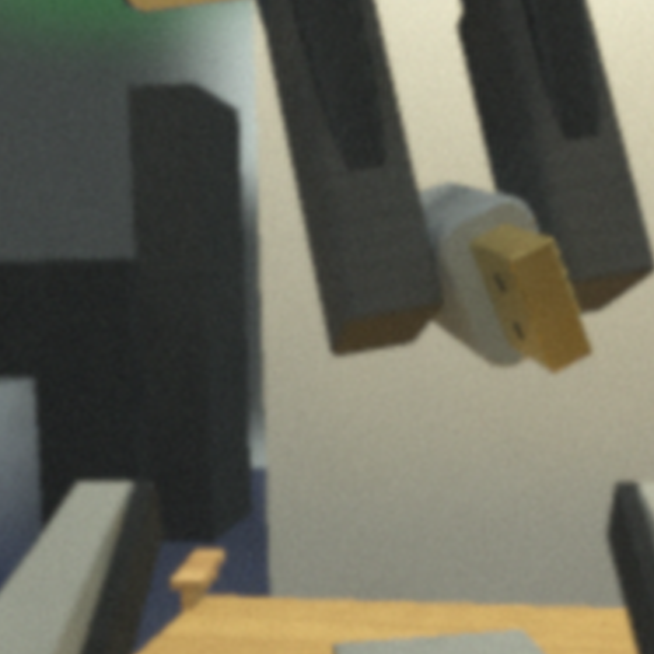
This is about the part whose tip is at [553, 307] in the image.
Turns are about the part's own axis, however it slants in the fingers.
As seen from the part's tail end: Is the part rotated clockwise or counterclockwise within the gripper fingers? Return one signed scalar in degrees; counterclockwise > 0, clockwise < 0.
-17

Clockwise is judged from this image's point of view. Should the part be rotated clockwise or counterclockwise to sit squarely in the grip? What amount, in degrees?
clockwise, 17 deg

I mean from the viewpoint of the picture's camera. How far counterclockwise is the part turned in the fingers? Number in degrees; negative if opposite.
17

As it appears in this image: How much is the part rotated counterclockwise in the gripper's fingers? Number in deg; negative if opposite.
17
